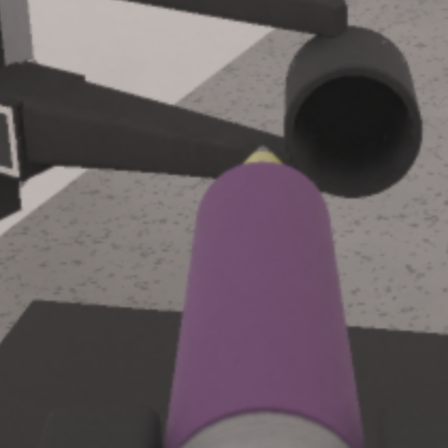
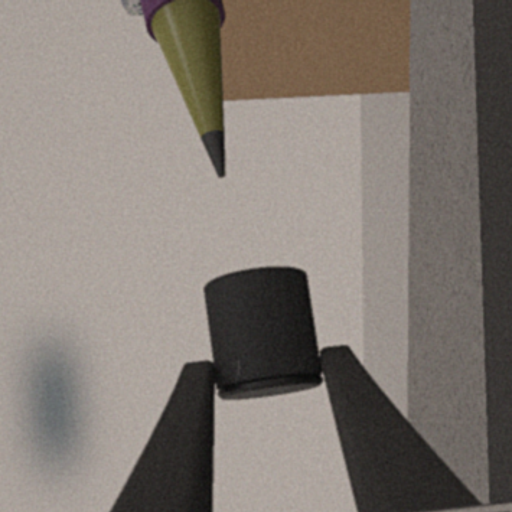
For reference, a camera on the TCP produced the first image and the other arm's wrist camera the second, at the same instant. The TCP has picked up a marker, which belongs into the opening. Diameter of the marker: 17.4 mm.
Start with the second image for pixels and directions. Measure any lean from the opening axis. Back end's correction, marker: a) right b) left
a
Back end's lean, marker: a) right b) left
b
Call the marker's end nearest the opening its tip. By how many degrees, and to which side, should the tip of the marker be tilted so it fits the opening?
5° to the left
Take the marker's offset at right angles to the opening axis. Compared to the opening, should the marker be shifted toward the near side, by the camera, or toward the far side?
Toward the far side, 14.6 mm.
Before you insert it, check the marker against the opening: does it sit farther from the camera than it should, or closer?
Closer
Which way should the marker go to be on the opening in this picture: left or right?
right
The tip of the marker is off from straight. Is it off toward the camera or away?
toward
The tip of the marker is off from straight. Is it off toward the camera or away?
toward
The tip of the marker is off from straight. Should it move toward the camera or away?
away
